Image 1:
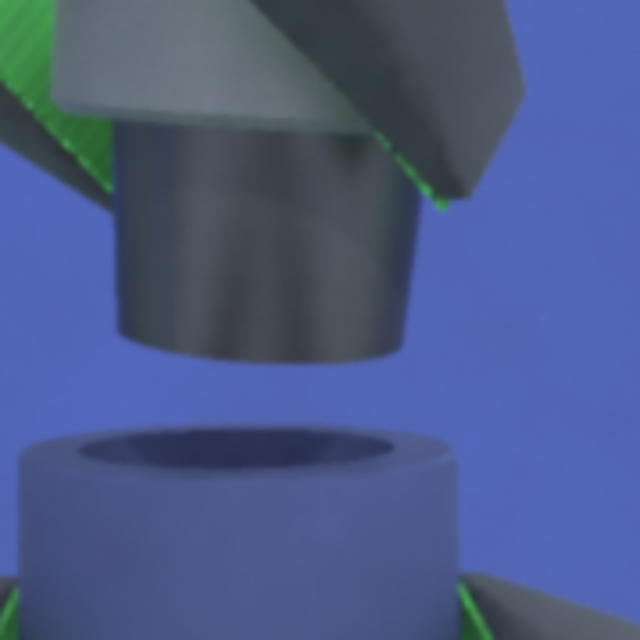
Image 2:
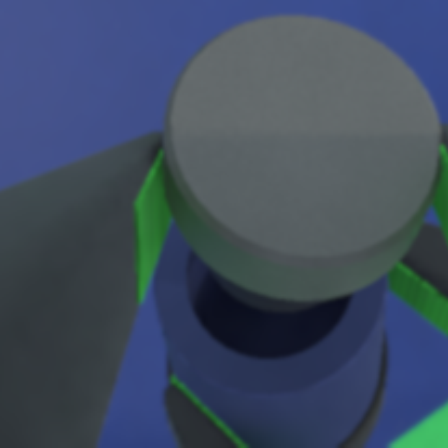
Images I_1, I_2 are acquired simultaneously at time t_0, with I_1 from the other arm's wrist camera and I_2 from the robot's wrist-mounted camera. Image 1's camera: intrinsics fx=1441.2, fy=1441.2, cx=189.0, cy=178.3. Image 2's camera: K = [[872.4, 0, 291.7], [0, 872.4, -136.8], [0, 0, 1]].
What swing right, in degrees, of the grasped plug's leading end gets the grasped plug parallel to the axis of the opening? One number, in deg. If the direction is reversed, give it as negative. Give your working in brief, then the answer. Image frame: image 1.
Leading end at [258, 333]
20 mm back along its center line: [270, 112]
If it were straight, that would be at [255, 113]
The difference has a component of 15.3 px right
At about 11.08 px/mm, that's 15.3 / 11.08 = 1.4 mm
Its tail end leans asin(1.4 / 20) = 4° that way, so its leading end points left
=> 4
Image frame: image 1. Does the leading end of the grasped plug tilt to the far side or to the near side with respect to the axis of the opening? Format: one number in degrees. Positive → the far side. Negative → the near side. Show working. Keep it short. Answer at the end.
If it were straight, the grasped plug would be seen about 87° from end-on
It's seen about 79° from end-on
Its tail end leans 87 - 79 = 8° to the near side, so its leading end points to the far side
=> 8
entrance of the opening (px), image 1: [235, 446]
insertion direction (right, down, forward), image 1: [0.01, 1.00, -0.06]
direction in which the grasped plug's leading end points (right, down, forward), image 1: [-0.05, 0.99, 0.09]
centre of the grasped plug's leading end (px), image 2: [278, 228]
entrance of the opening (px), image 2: [270, 268]
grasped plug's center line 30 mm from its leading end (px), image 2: [305, 126]
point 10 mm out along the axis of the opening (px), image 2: [268, 238]
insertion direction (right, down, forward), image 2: [0.02, 0.78, 0.63]
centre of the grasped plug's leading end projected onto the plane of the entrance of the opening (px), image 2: [280, 258]
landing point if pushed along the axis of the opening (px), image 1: [260, 446]
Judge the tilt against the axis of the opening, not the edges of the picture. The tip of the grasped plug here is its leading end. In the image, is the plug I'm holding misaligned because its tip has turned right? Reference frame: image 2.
No
